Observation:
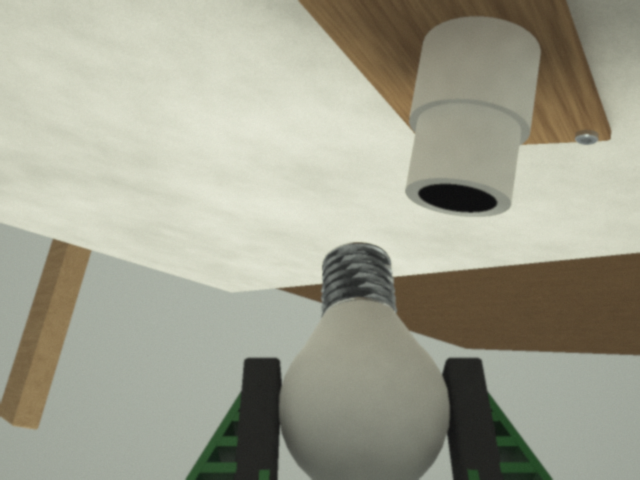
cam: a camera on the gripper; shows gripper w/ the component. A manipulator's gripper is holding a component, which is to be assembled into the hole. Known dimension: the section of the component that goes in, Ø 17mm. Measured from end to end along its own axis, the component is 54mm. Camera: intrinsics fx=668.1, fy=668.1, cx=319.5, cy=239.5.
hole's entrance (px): [457, 198]
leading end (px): [356, 263]
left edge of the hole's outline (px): [418, 192]
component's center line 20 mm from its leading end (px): [359, 334]
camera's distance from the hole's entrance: 15.8 cm
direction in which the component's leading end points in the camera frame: [0.00, -0.75, 0.66]
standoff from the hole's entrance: 18 mm
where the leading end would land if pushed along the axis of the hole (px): [369, 194]
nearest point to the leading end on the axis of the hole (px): [445, 271]

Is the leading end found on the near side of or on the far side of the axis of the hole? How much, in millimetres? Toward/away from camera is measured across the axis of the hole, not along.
7 mm to the far side

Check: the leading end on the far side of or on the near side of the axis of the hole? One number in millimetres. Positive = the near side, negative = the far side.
-7

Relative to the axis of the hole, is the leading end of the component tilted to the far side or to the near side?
far side

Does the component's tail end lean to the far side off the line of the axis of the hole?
no

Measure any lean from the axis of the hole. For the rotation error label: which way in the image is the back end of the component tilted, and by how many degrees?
Right, 12°

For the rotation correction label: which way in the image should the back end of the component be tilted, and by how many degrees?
Left, 12°
